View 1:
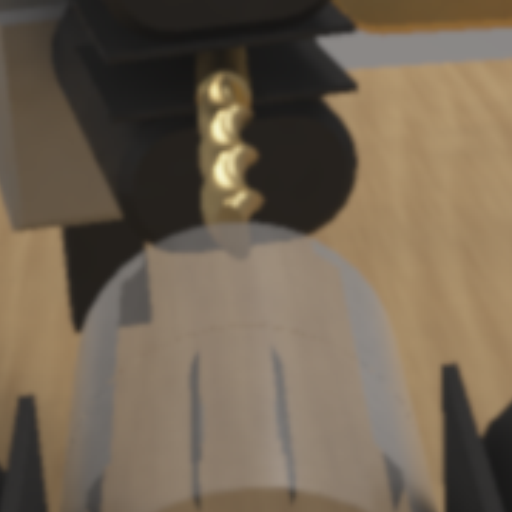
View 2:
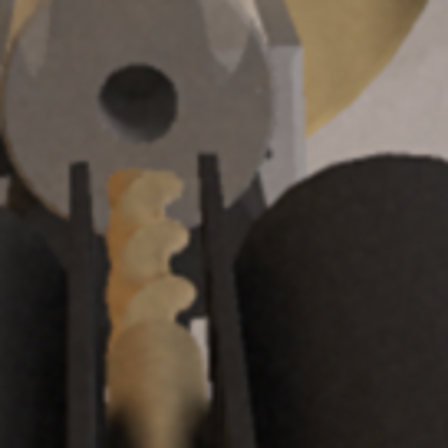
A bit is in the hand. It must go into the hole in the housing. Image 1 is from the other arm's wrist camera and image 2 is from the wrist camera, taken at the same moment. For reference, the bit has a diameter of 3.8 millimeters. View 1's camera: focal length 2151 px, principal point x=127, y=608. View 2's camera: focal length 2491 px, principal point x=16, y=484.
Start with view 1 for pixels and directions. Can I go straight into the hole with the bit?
Yes. It's lined up and straight, so slide it straight in.
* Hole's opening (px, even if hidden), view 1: x=236, y=375
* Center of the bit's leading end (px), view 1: x=234, y=231
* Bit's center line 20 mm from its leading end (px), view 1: x=227, y=136
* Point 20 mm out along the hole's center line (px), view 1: x=227, y=245
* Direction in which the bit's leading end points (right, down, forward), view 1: [-0.02, 0.48, -0.88]
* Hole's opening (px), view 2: x=137, y=104
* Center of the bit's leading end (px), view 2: x=144, y=186
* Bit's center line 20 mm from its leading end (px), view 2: x=151, y=297
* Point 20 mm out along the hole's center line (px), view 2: x=142, y=185
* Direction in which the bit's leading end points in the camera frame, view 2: [0.03, -0.35, 0.94]
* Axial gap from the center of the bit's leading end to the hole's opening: 22.1 mm
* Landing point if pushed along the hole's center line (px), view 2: x=139, y=96
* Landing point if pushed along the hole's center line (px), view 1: x=245, y=372
